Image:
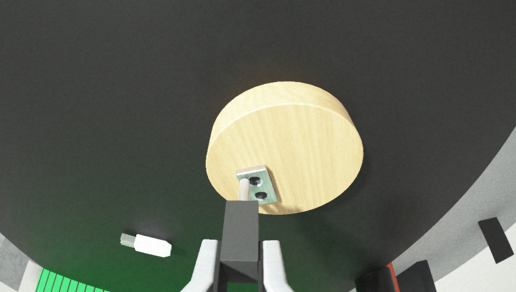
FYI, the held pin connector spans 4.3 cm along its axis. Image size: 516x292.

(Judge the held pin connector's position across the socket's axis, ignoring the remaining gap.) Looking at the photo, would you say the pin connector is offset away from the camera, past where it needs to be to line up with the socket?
No

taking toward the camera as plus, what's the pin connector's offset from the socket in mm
+1.5 mm

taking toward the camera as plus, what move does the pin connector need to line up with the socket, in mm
-1.5 mm

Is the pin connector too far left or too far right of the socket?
left

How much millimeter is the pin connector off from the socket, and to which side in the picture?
6.2 mm to the left

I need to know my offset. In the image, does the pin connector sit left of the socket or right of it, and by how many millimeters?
Left of it, 6.2 mm

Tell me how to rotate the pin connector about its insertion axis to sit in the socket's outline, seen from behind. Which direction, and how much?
Counterclockwise, 14 degrees

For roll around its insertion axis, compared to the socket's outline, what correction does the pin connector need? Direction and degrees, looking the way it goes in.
Counterclockwise 14°

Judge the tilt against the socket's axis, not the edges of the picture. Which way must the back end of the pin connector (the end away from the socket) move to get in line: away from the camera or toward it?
Away from the camera

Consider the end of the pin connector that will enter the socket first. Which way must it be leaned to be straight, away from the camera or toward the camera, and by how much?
Toward the camera, 2°
